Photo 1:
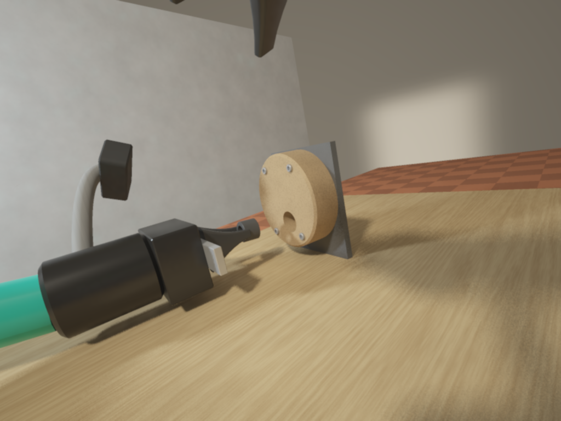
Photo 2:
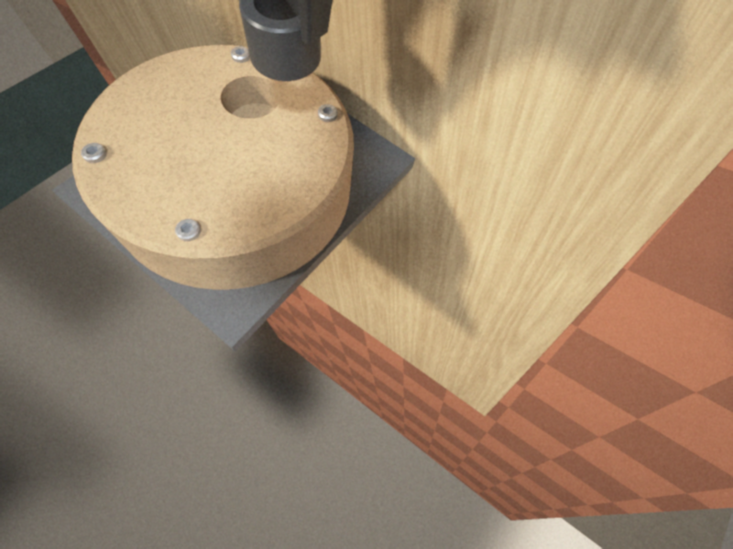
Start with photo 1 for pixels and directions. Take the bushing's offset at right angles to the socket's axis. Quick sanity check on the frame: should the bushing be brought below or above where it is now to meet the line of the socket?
Below
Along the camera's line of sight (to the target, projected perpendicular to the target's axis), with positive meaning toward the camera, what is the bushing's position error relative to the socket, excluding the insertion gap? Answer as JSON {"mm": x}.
{"mm": -19.0}
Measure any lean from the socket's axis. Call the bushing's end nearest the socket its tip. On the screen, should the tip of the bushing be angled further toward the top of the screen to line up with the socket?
Yes
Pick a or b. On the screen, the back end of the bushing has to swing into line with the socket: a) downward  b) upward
a
